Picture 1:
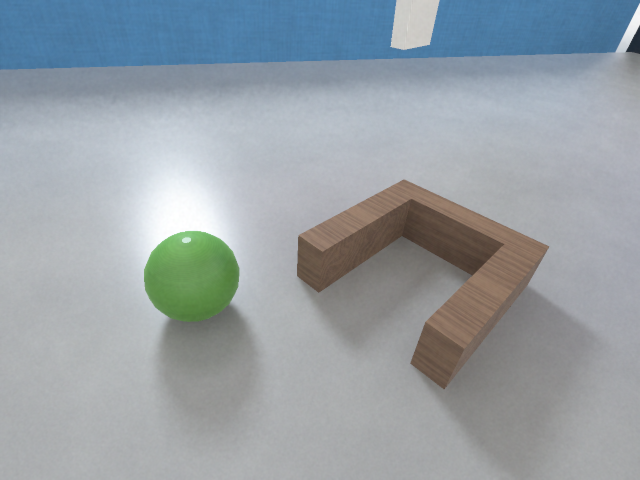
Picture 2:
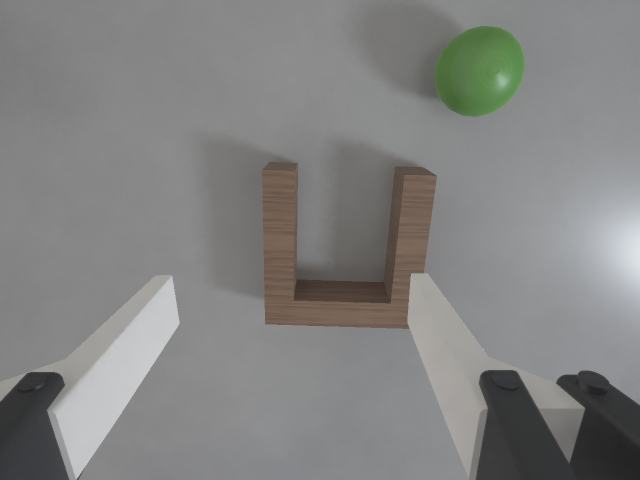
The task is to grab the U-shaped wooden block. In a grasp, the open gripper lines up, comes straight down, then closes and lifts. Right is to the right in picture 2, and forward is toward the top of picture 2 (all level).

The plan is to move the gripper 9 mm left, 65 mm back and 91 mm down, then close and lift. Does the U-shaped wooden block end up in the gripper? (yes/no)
no

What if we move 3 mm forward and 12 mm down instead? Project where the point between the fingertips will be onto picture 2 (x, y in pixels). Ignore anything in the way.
(294, 273)

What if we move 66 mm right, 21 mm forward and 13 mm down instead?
(498, 221)

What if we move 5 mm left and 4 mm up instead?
(275, 307)

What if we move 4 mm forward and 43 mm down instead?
(299, 239)
